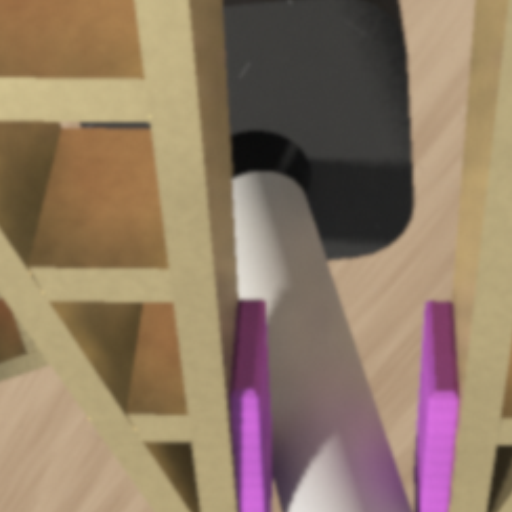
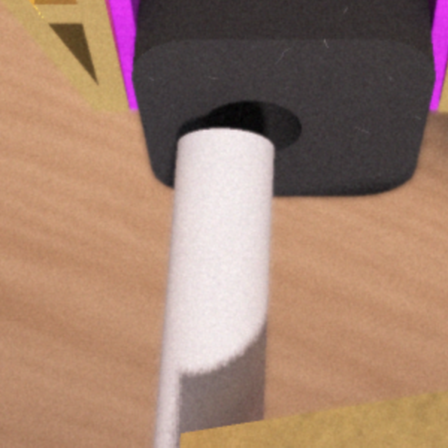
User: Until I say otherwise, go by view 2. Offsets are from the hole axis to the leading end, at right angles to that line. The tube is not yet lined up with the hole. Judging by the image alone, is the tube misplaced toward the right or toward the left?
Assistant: Toward the left

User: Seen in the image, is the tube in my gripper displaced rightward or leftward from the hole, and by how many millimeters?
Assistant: Leftward, 3.0 mm

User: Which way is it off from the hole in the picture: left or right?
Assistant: Left

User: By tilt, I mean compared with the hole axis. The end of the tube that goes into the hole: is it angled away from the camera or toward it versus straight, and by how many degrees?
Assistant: Toward the camera, 10°

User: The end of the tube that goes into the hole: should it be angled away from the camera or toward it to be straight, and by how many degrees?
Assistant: Away from the camera, 10°

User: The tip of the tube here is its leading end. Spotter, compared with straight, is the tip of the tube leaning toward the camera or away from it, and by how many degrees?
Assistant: Toward the camera, 10°
